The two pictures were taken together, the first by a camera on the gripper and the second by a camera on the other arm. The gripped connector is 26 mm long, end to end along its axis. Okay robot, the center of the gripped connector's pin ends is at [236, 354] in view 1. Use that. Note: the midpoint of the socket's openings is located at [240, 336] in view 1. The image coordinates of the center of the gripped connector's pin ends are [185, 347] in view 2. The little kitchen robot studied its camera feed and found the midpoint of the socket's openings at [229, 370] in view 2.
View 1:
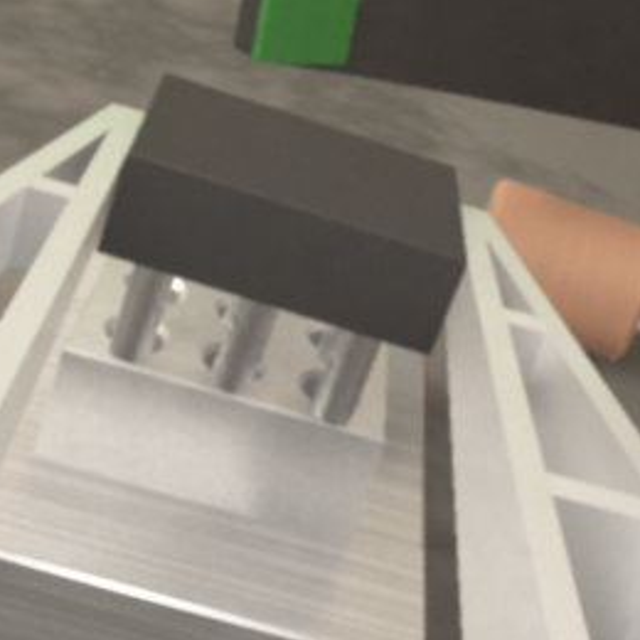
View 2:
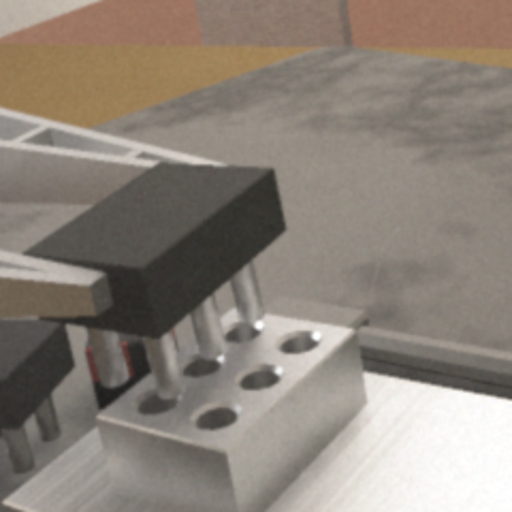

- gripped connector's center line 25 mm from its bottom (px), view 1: [303, 168]
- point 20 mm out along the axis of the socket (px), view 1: [285, 194]
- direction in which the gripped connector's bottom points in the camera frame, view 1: [-0.33, 0.90, 0.29]
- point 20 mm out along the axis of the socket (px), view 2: [208, 262]
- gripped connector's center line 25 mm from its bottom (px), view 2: [152, 214]
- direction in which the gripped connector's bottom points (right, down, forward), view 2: [0.21, 0.92, 0.34]
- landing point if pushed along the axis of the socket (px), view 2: [188, 361]
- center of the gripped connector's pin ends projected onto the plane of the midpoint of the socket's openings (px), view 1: [229, 374]

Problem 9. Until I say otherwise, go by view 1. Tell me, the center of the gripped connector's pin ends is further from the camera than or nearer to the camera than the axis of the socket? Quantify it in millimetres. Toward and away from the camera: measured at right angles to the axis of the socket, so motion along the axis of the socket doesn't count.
nearer, 9.0 mm

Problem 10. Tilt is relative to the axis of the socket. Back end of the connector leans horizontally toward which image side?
Right

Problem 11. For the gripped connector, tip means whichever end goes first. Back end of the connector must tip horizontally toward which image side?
Left

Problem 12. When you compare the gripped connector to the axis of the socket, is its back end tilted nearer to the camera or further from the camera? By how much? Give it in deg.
nearer, 1°

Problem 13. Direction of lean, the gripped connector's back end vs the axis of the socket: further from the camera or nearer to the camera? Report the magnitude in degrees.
nearer, 1°

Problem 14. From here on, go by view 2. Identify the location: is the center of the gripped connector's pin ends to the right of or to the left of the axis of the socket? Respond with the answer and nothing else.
left
